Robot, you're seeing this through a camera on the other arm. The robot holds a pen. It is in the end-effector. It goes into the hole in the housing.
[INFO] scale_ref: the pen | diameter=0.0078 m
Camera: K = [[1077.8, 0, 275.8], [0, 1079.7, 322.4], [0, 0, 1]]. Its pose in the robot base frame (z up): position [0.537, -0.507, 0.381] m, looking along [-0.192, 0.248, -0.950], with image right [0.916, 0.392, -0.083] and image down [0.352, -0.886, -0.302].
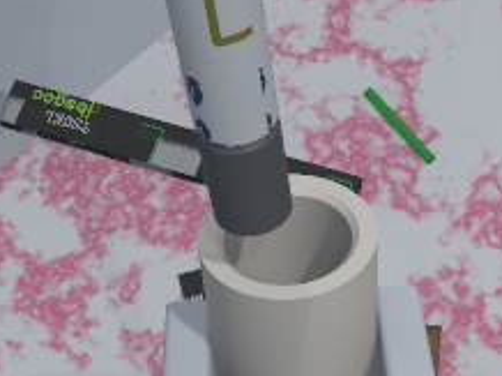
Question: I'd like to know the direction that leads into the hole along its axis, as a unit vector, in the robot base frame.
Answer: [0.15, -0.39, -0.91]

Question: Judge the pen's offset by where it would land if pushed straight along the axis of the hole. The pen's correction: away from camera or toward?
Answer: Away from the camera.

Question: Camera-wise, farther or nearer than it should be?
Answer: Nearer

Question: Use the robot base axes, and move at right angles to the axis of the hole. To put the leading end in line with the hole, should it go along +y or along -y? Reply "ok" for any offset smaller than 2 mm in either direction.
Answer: +y

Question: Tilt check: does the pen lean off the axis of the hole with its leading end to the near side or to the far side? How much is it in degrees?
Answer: far side, 2°

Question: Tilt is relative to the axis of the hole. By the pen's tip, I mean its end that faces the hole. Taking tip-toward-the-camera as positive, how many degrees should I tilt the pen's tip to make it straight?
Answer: 2 degrees

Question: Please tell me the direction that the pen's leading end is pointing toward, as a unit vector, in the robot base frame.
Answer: [0.19, -0.33, -0.92]

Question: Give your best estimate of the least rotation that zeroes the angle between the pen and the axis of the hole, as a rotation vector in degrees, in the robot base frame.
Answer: [-3, 2, -1]

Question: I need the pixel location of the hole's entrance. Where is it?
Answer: (287, 233)

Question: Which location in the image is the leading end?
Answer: (254, 215)

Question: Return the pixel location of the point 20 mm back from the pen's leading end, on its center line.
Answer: (222, 45)

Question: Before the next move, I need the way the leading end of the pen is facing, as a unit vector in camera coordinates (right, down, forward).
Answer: [0.12, 0.64, 0.76]

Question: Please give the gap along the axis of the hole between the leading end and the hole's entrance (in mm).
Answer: 6.2 mm

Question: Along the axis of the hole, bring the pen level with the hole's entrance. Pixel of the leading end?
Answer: (258, 259)
